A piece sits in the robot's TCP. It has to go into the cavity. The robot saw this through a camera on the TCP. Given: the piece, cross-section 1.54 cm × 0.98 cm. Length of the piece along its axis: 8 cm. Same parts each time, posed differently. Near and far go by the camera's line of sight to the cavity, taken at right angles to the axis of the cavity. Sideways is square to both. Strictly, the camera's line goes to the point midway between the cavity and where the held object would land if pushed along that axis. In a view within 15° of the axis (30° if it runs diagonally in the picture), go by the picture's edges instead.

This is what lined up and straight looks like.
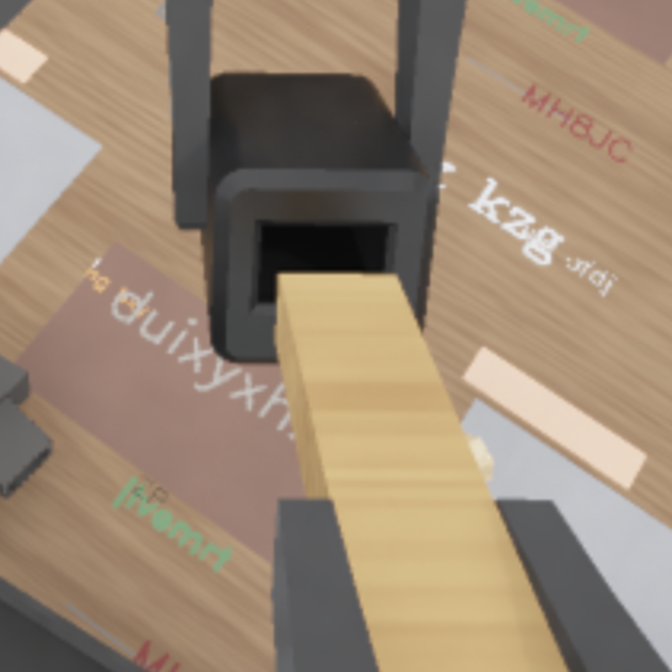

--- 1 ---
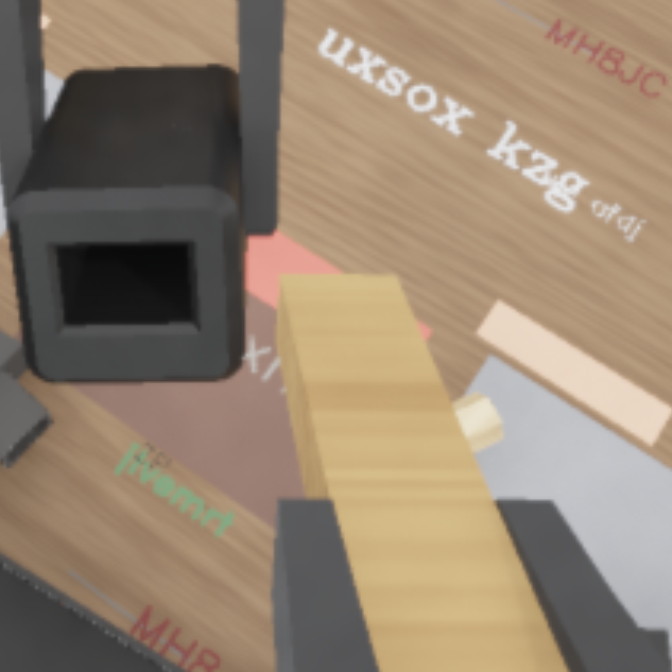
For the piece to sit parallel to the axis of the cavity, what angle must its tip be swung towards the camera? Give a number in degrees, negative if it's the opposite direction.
3.8
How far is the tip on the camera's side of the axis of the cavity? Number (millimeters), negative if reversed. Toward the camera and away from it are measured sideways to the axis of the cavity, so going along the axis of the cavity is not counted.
1.3
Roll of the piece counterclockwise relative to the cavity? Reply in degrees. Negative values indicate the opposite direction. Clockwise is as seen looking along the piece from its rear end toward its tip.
-4.6
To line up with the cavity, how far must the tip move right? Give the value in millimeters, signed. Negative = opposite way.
-28.5
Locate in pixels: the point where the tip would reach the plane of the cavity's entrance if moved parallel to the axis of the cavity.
(333, 292)

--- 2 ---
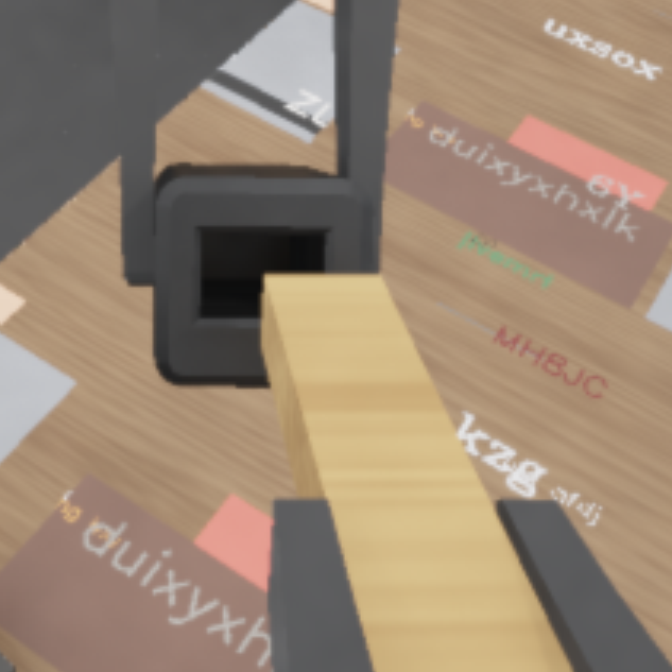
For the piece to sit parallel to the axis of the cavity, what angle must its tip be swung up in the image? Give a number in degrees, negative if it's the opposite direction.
-17.1
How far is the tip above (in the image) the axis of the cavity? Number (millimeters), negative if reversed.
-2.3
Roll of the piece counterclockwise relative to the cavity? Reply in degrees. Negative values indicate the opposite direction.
0.0
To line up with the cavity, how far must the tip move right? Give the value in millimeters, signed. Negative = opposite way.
-6.2
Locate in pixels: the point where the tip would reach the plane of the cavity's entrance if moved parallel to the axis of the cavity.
(306, 293)

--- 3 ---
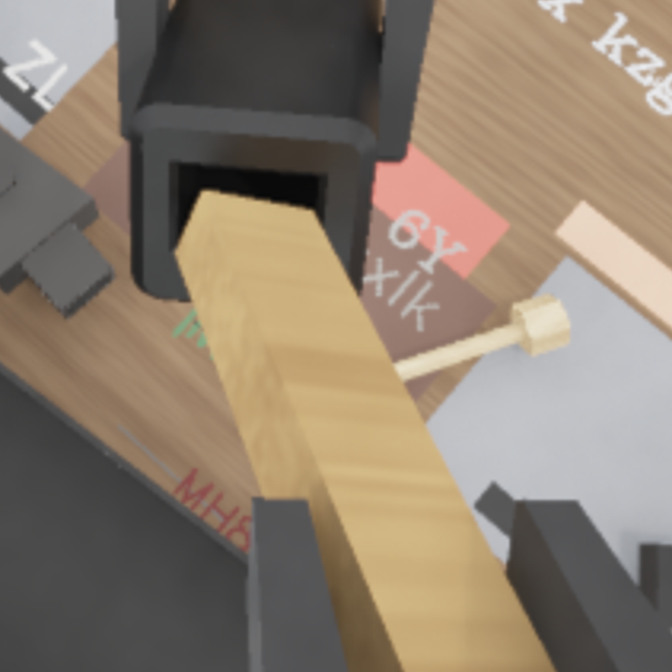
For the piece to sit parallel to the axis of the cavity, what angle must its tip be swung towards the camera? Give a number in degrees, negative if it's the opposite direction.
-0.3
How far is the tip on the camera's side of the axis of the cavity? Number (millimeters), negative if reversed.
-0.1
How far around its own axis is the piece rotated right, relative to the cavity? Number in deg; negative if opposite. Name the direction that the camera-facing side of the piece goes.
19.9
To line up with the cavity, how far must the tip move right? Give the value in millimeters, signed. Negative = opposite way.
0.0
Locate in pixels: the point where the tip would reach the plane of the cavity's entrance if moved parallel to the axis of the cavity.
(245, 216)

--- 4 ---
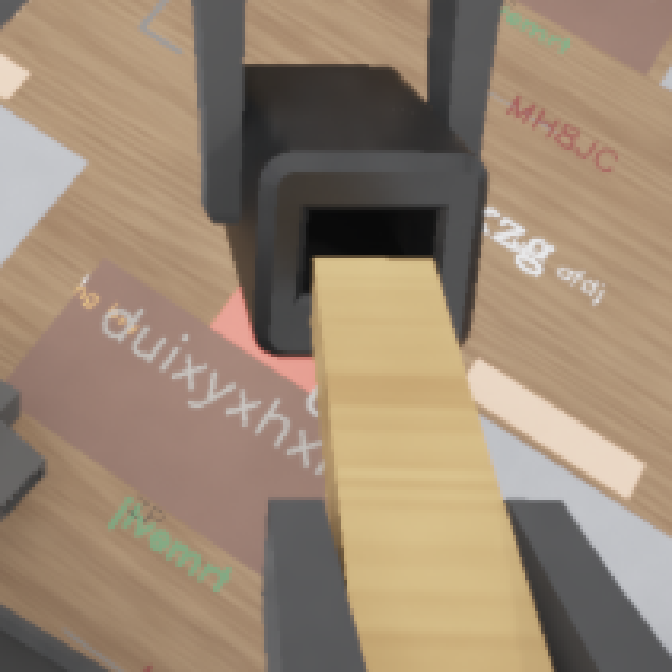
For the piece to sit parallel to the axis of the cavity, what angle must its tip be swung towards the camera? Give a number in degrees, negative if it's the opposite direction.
-0.8
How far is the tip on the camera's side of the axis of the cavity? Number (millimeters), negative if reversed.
-1.1
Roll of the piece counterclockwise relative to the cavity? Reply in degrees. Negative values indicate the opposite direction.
1.5
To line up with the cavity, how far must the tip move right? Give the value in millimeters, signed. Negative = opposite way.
2.1
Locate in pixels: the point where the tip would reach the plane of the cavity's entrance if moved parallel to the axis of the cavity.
(360, 269)

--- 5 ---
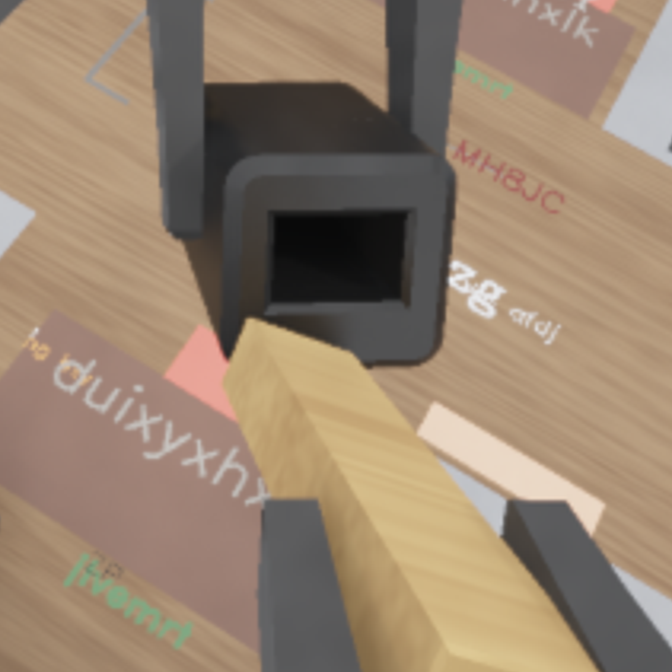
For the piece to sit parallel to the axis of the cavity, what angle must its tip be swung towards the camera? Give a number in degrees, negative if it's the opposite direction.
4.0
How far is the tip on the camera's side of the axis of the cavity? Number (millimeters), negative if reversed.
-8.7
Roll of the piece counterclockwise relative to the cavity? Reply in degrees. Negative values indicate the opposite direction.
-21.2
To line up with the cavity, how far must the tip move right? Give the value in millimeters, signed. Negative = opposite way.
13.3
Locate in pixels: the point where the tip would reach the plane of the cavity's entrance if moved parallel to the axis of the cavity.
(283, 361)

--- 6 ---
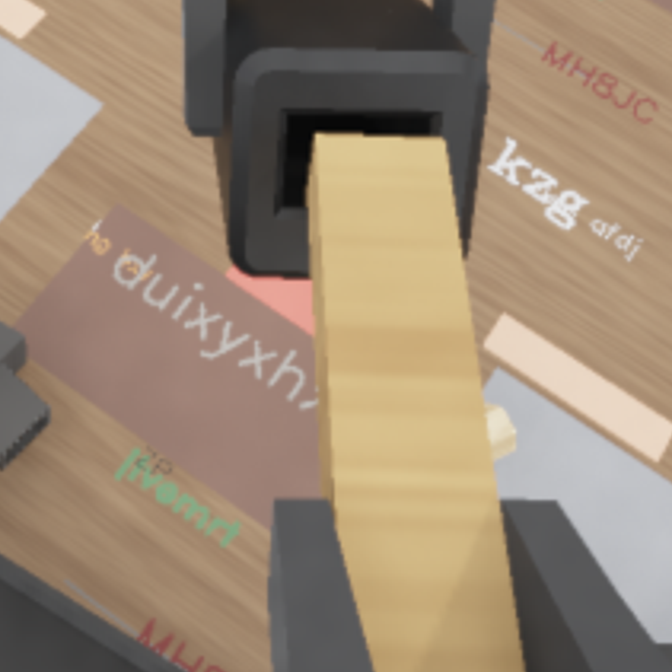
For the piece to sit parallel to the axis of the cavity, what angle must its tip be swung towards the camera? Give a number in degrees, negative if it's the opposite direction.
-22.1
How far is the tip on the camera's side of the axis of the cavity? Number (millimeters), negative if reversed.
0.4
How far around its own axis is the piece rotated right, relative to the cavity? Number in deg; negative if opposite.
0.0
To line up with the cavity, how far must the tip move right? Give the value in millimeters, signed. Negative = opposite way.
-2.0
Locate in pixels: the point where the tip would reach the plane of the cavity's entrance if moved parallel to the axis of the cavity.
(370, 156)

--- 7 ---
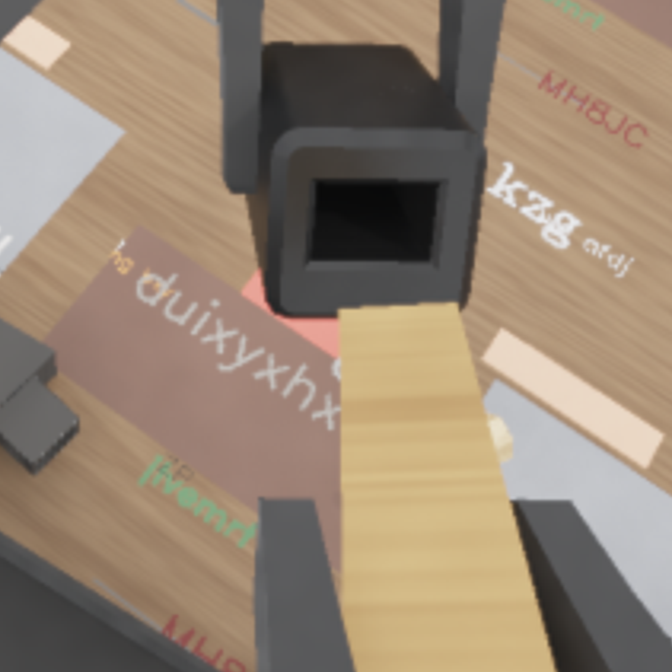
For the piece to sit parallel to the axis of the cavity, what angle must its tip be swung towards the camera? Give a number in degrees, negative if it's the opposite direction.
8.0
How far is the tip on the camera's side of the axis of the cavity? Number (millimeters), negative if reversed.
-7.5
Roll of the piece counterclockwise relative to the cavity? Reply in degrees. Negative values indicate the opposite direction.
7.6
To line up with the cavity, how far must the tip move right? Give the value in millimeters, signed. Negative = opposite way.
2.9
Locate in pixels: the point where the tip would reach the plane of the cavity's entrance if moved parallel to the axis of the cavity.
(374, 275)
